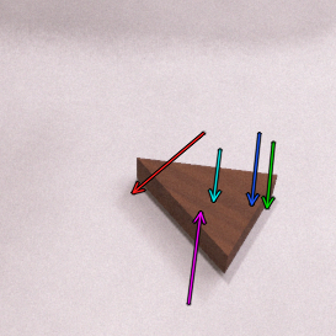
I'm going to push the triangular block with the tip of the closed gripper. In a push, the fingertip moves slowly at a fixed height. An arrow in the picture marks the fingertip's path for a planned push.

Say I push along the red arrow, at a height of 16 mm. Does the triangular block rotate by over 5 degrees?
Yes
